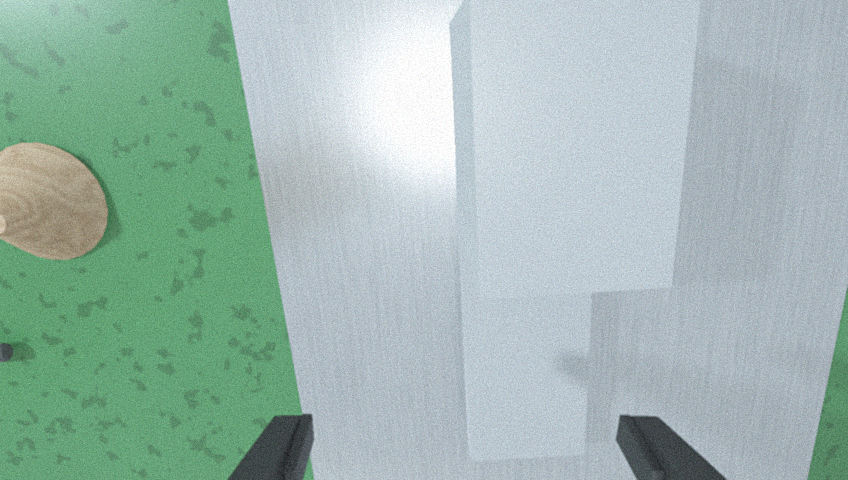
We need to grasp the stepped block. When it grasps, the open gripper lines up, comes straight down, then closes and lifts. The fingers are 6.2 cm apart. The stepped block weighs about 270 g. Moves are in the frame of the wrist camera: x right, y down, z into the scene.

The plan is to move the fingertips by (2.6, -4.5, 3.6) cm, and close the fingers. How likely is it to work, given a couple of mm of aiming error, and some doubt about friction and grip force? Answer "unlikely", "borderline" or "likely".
likely
